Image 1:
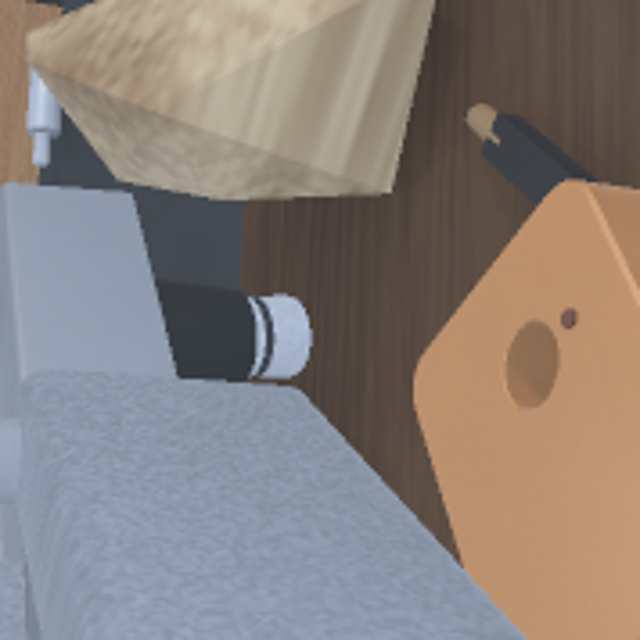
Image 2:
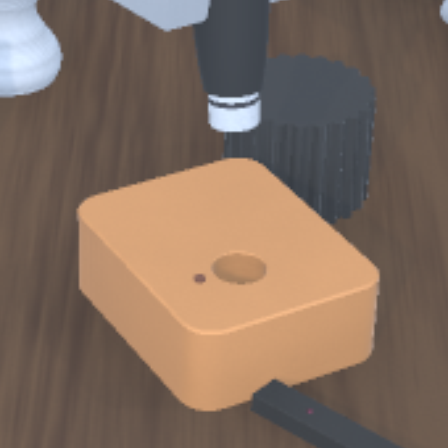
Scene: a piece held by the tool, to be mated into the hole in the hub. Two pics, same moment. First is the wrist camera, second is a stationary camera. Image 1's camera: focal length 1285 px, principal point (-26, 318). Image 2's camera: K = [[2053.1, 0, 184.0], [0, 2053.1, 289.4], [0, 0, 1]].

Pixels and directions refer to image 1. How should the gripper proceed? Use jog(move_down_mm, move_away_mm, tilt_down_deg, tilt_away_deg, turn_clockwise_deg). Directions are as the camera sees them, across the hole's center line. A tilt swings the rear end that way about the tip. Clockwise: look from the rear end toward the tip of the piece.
jog(-0.1, 2.0, -7, 6, 0)
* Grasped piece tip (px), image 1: (290, 336)
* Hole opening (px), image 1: (529, 365)
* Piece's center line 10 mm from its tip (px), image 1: (196, 338)
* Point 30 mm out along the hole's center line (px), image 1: (255, 330)
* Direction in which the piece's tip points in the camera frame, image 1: [0.96, -0.01, 0.27]
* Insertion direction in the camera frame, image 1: [0.98, 0.12, 0.18]
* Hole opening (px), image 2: (239, 267)
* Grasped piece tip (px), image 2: (234, 122)
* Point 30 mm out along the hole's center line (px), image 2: (247, 109)
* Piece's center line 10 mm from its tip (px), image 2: (232, 63)
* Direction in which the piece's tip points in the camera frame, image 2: [0.04, 0.89, 0.45]
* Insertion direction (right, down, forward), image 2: [-0.03, 0.82, 0.57]
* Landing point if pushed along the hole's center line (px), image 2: (227, 265)
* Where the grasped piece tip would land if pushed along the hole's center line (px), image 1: (541, 368)
